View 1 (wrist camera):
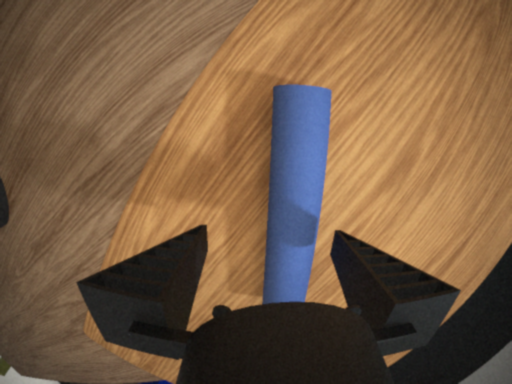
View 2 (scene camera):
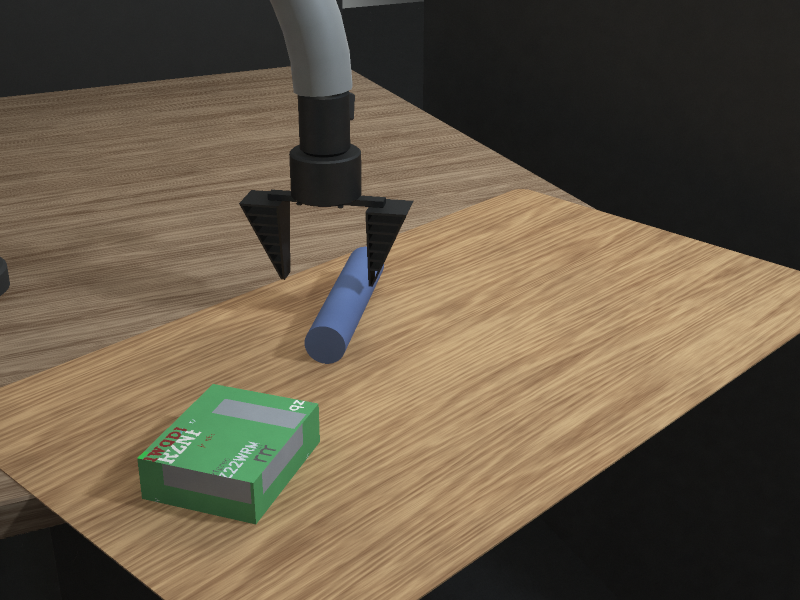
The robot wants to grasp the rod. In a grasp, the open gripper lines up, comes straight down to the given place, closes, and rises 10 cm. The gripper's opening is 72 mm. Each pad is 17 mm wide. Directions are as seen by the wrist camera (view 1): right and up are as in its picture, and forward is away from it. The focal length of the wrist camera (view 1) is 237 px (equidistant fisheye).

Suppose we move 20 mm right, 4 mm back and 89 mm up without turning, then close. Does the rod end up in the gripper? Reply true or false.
true

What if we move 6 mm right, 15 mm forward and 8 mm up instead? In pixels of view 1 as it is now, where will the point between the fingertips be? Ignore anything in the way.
(279, 224)
